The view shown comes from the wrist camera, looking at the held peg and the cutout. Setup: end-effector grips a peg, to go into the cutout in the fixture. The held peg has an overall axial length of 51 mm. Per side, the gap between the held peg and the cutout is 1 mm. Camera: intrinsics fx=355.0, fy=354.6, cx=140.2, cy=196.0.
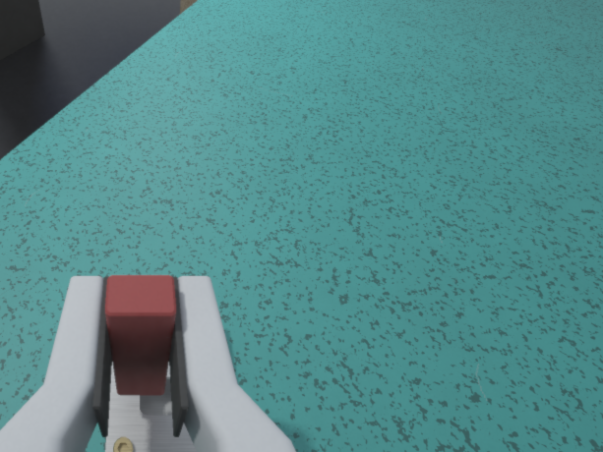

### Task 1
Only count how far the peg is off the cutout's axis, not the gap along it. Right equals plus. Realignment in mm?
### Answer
8.1 mm

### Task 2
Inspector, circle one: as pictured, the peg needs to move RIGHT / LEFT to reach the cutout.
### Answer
Right
